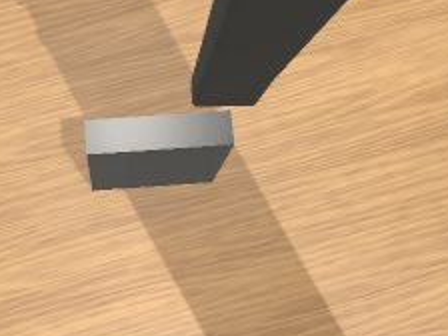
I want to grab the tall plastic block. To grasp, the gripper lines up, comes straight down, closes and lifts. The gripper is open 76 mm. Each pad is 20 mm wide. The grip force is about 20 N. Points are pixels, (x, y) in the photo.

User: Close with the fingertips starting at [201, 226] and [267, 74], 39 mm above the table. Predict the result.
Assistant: A finger catches its edge, and pushes it aside.
